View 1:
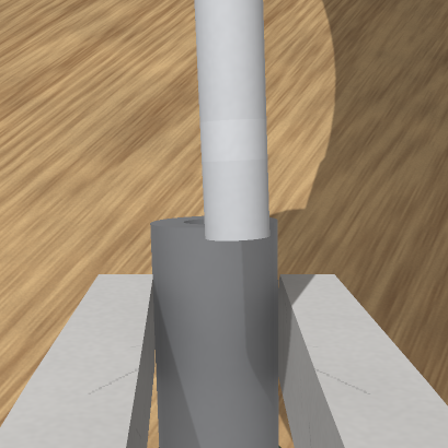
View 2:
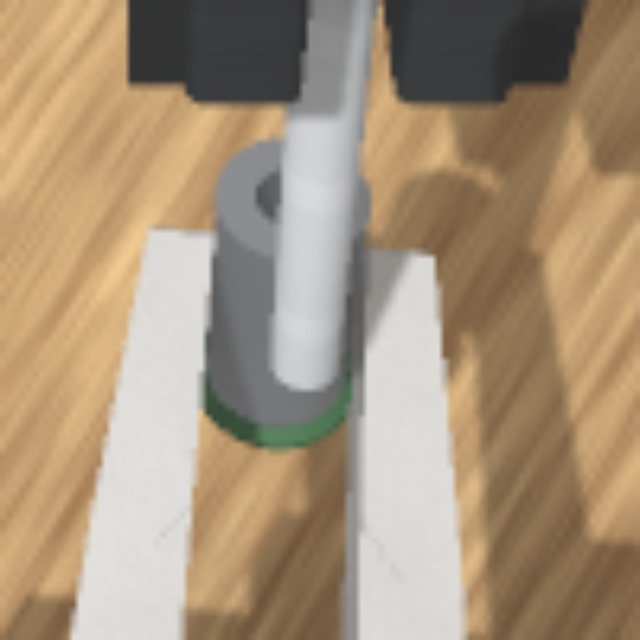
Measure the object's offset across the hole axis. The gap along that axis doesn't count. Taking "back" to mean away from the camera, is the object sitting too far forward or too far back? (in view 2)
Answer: too far forward
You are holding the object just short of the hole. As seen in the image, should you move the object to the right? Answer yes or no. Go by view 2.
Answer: No
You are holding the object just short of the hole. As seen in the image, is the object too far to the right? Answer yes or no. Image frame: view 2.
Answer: Yes
